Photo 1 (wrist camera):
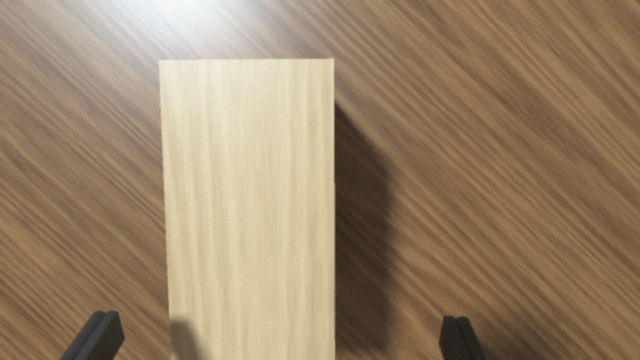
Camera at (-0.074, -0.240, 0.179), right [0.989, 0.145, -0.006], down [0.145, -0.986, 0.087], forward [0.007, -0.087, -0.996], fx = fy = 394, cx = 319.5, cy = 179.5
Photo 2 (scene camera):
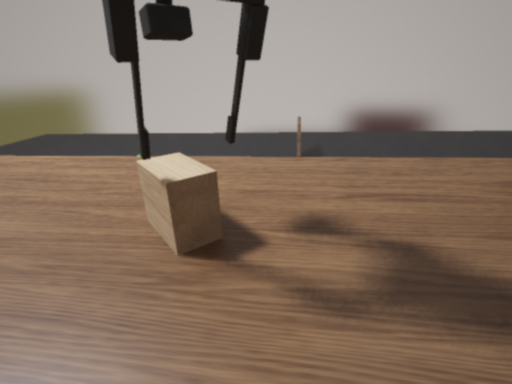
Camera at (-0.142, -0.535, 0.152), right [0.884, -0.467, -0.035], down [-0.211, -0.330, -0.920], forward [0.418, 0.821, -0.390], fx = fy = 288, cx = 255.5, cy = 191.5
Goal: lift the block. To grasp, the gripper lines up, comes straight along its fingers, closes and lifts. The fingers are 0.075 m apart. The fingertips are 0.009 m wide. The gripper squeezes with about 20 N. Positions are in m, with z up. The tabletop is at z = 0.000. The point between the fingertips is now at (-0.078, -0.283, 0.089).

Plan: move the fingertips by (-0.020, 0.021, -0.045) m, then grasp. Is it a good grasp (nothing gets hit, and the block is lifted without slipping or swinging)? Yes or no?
Yes

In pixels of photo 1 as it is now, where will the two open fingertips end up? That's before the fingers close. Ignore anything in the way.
(135, 200) and (353, 203)

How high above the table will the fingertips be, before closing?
0.044 m

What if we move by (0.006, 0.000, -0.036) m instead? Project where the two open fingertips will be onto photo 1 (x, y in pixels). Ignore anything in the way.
(194, 277) and (424, 280)

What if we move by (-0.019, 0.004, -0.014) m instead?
(79, 278) and (357, 282)

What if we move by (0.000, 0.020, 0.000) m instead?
(131, 239) and (455, 244)

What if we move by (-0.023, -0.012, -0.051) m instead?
(126, 285) and (331, 288)

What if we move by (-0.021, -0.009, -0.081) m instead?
(166, 254) and (335, 256)
